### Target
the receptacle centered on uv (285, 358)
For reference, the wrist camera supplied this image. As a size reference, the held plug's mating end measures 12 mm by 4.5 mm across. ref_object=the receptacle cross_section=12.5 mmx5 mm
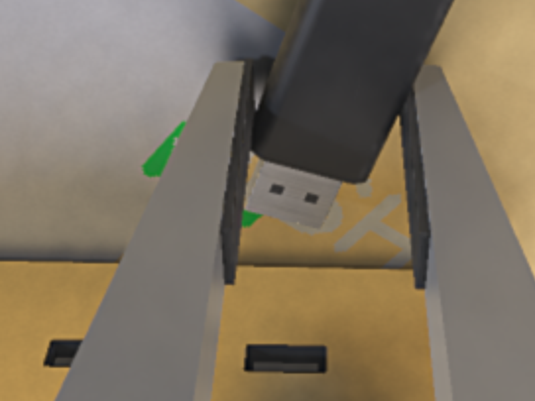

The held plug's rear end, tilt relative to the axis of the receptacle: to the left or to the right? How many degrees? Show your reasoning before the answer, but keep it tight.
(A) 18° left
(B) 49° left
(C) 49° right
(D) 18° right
Leading end at (283, 210)
30 mm back along its center line: (349, 55)
If it were straight, that would be at (280, 46)
The difference has a component of 69.7 px to the right
At about 7.42 px/mm, that's 69.7 / 7.42 = 9.4 mm
Its rear end leans asin(9.4 / 30) = 18° that way, so its leading end points to the left
Final answer: D

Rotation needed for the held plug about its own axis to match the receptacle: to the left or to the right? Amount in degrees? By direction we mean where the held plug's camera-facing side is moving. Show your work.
Across its leading end, its midline runs from (245, 200) to (321, 219)
Matched to the receptacle, that would run from (245, 200) to (321, 219)
So it's rolled about 0°
Final answer: 0°

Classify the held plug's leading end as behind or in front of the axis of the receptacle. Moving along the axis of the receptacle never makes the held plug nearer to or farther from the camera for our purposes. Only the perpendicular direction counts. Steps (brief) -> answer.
Leading end at (283, 210), receptacle at (285, 358)
Gap along the axis ≈ 19.4 mm
Pushed straight in, it lands at (284, 298)
Its miss has a component of 60.2 px away from the viewer
Scale that way ≈ 5.34 px/mm
Offset = 60.2 / 5.34 = 11.3 mm
Final answer: Behind

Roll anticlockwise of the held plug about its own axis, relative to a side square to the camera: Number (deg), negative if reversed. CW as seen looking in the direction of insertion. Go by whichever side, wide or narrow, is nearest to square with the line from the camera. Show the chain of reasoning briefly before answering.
Across its leading end, its midline runs from (245, 200) to (321, 219)
Square to the camera, that would run from (247, 193) to (319, 226)
So it's rolled about 14° anticlockwise
Final answer: 14
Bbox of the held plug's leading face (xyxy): [243, 189, 321, 230]
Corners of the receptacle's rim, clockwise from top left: (245, 343), (327, 345), (327, 374), (243, 371)
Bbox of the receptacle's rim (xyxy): [243, 343, 327, 374]
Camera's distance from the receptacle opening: 15.3 cm
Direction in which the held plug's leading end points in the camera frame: [-0.31, 0.82, 0.48]
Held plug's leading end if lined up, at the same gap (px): (284, 268)
